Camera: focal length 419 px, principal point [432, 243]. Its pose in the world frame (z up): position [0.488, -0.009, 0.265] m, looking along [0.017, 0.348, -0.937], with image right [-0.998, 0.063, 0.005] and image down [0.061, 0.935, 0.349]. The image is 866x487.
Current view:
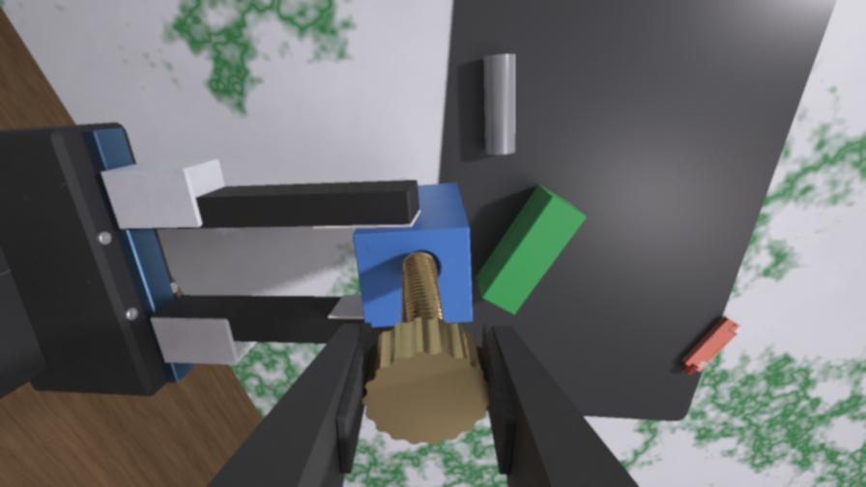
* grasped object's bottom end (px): [418, 266]
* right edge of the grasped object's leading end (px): [435, 266]
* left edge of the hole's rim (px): [403, 267]
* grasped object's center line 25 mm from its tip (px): [421, 308]
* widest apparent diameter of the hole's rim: 36 px
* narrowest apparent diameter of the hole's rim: 33 px
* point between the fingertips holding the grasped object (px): [427, 344]
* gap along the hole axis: 2.0 mm
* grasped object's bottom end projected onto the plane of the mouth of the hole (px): [419, 263]
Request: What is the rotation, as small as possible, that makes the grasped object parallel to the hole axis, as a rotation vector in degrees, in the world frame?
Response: [7, 3, 0]
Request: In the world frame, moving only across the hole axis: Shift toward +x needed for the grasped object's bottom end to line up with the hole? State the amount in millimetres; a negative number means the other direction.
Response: -0.8
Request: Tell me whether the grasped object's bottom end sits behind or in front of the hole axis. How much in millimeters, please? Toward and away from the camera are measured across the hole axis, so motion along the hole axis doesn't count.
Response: 1.5 mm in front
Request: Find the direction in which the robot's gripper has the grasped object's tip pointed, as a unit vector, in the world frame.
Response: [0.05, -0.12, -0.99]
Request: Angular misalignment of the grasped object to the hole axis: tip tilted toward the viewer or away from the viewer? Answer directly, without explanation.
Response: toward
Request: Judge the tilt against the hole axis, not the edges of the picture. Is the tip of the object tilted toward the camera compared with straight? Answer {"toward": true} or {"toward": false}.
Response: {"toward": true}
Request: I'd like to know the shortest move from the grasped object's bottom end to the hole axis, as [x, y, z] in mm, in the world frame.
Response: [-0.8, 1.6, 0.0]
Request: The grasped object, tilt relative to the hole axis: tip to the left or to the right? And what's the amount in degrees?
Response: 3.7° left
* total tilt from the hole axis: 7.6°
